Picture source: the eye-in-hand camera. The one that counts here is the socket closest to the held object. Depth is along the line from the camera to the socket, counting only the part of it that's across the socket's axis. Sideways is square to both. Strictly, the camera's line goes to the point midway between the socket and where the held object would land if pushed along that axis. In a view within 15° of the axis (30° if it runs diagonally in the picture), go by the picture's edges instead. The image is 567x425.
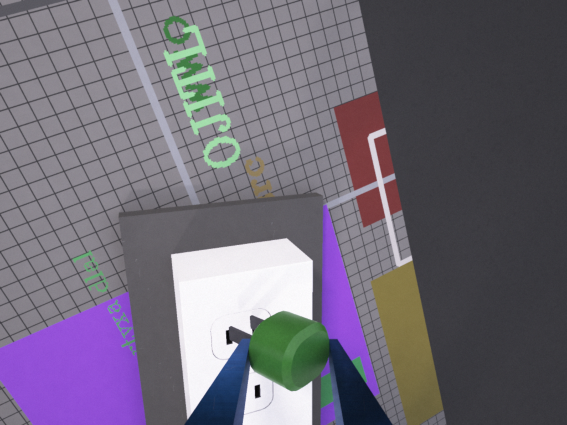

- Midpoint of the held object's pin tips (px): (240, 326)
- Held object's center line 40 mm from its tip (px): (308, 357)
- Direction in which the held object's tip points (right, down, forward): [-0.74, -0.11, 0.67]
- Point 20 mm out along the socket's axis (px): (254, 358)
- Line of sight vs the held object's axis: 47°
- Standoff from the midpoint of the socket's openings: 0.0048 m
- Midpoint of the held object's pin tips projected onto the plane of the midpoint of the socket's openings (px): (237, 321)
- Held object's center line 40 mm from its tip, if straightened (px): (268, 382)

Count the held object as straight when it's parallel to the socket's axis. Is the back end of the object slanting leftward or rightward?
It slants rightward.

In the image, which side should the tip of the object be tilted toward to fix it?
Right

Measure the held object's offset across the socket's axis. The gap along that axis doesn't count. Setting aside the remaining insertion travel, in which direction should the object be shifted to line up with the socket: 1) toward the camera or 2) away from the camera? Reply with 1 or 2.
2

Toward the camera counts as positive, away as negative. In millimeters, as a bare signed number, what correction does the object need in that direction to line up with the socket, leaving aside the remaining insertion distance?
-7.3
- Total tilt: 28°
